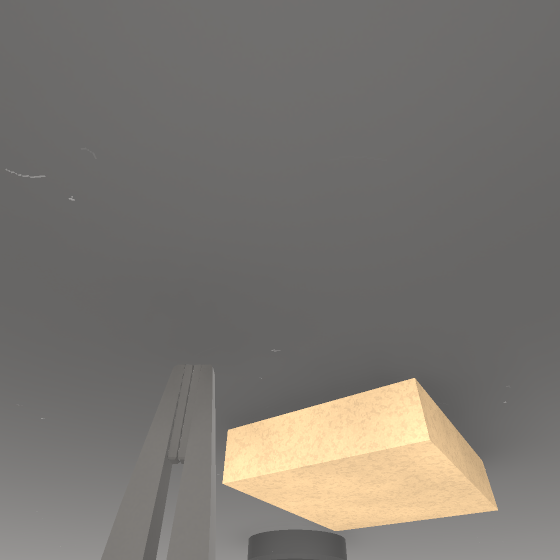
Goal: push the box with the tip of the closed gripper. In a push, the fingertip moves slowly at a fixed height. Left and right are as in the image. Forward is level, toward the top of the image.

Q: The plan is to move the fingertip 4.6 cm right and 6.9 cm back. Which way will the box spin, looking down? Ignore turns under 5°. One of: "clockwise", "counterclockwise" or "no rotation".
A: no rotation

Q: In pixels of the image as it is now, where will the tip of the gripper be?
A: (327, 453)

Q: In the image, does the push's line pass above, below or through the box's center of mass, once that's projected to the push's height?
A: Through it
